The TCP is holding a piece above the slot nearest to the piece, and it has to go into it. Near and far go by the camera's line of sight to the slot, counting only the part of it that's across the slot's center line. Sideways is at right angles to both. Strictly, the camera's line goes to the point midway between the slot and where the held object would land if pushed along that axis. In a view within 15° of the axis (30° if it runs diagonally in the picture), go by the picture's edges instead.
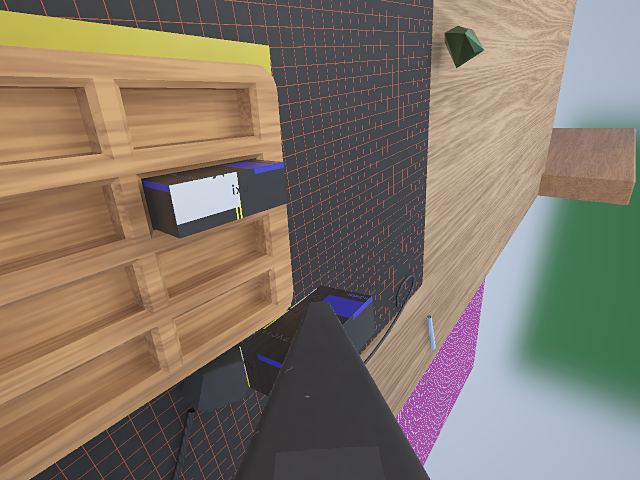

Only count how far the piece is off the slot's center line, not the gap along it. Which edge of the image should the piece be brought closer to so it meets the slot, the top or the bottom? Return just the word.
bottom
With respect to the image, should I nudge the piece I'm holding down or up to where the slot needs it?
down
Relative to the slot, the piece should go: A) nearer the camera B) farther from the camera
A
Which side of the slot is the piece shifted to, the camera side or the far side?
The far side, 2.8 mm.
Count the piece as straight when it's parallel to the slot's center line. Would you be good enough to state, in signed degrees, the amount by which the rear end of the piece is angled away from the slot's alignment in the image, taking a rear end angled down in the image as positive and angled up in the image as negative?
-7°
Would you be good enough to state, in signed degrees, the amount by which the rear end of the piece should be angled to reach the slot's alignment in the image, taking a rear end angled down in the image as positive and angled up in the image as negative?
+7°
